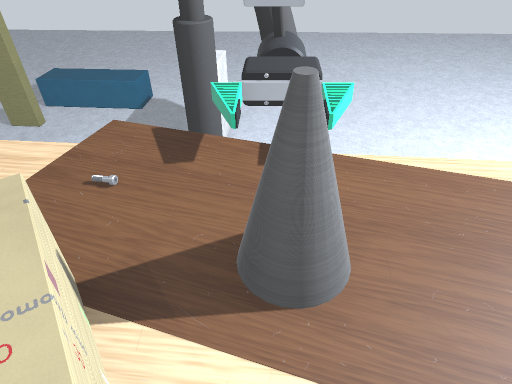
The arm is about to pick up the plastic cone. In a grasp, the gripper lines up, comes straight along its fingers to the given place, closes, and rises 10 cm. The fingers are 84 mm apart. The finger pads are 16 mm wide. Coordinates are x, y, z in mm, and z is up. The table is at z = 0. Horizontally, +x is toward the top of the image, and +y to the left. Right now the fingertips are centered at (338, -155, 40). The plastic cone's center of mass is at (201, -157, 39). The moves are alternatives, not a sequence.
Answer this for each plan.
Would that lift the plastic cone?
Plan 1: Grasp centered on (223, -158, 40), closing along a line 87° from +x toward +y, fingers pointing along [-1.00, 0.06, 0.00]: No.
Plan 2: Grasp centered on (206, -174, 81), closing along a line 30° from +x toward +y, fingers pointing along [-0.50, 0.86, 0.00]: No.
